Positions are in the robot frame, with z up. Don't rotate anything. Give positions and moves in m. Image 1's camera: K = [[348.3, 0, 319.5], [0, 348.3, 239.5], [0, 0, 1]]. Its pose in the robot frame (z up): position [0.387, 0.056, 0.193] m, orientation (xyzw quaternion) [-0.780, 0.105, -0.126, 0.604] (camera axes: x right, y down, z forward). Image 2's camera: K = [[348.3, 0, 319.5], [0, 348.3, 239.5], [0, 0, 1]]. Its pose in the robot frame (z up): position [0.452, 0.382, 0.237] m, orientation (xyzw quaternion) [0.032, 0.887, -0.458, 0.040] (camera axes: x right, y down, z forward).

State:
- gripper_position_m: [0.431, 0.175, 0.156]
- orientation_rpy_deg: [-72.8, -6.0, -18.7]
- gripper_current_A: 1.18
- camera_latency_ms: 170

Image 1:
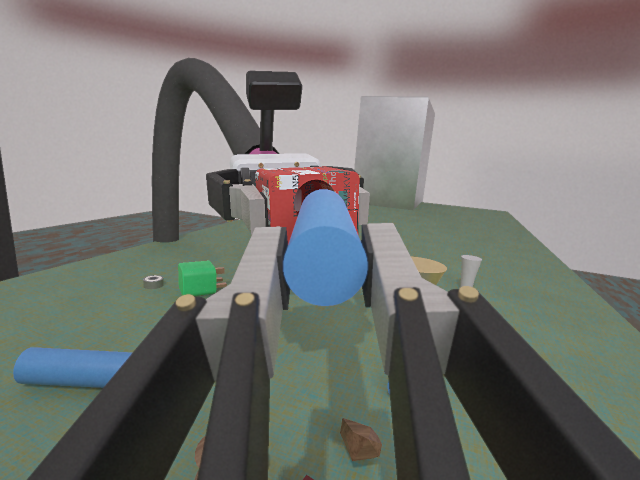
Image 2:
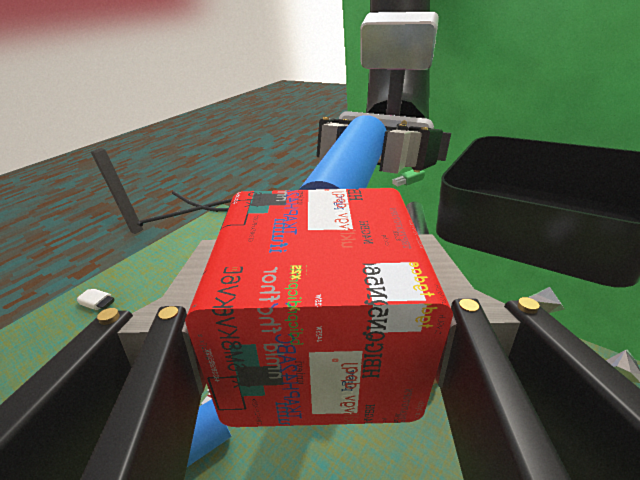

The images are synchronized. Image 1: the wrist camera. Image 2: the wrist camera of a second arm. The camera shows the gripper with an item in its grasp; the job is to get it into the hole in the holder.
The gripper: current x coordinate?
0.431
